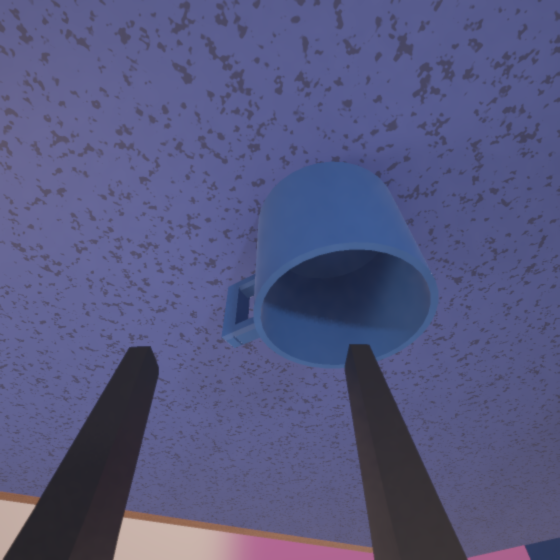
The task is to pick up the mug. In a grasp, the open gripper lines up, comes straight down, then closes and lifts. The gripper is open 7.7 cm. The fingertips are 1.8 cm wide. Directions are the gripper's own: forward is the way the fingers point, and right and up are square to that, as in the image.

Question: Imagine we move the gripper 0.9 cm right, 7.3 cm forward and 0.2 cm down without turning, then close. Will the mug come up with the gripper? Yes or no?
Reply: Yes

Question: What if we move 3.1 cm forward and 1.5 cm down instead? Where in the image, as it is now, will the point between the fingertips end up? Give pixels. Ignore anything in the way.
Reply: [255, 321]

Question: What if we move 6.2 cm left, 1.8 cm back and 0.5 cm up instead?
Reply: [73, 391]

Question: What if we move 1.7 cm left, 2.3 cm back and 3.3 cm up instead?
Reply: [183, 353]

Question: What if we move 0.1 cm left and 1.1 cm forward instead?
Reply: [250, 334]
